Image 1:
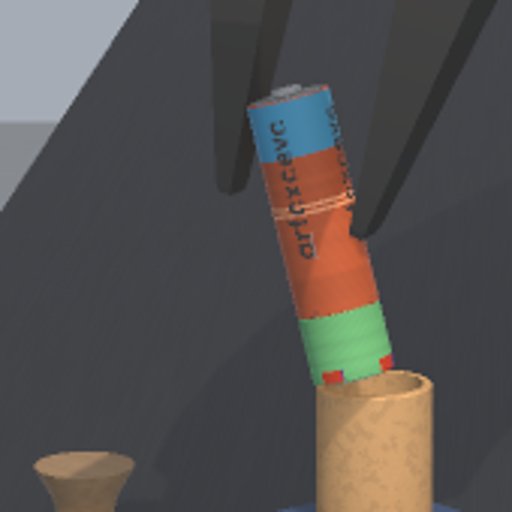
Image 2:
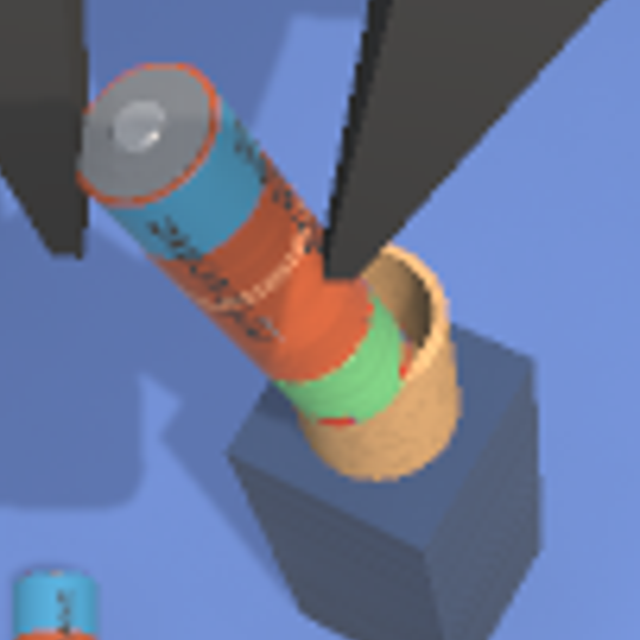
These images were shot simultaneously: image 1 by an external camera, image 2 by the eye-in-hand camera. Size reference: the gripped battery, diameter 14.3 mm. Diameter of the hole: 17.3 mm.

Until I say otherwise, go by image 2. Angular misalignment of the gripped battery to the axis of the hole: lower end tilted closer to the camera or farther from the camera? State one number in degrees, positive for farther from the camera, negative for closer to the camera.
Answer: -3

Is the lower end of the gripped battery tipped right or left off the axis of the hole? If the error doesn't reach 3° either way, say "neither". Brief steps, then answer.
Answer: Lower end at (349, 367)
50 mm back along its center line: (142, 131)
If it were straight, that would be at (279, 111)
The difference has a component of 139.6 px left
At about 11.78 px/mm, that's 139.6 / 11.78 = 11.9 mm
Its upper end leans asin(11.9 / 50) = 14° that way, so its lower end points right
=> Right

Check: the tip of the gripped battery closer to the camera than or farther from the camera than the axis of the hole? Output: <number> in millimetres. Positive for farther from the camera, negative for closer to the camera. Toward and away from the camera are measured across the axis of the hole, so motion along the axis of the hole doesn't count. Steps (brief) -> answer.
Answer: Image 2: lower end at (349, 367), hole at (357, 316)
Image 1: lower end at (354, 375), hole at (373, 383)
Let g be the gap along the axis, d the offset away from image 2's camera, and s the offset to the right in image 2
s ≈ -2.3 mm
In image 2 it looks -5.2 mm out along the axis: 0.47 g + 0.88 d + 0.01 s = -5.2
In image 1 it looks 1.3 mm out along the axis: 0.97 g + 0.25 d - 0.04 s = 1.3
Solving: g = 3.2 mm, d = -7.6 mm
=> -7.6

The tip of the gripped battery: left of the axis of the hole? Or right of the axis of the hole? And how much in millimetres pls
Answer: Left, 2.3 mm

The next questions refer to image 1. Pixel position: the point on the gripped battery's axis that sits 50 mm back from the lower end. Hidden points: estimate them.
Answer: (287, 95)

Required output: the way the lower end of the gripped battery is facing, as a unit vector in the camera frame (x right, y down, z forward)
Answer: [0.26, 0.95, 0.17]

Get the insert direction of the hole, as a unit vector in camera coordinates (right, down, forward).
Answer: [0.05, 0.95, 0.30]

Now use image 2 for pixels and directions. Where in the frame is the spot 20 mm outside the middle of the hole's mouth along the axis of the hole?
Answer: (335, 227)

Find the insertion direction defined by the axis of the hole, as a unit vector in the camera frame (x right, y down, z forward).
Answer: [0.20, 0.36, 0.91]

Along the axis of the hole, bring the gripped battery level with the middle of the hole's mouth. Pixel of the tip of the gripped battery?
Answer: (352, 380)

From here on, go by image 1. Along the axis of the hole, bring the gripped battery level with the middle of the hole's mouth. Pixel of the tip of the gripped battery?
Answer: (354, 393)

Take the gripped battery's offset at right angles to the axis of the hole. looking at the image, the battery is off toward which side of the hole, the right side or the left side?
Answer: the left side

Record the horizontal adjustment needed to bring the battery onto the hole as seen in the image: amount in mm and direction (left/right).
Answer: 3.3 mm right

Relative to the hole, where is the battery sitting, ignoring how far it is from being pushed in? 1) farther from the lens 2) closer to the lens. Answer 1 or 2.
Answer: 2

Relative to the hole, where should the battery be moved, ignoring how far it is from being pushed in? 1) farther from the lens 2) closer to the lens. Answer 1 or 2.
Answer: 1
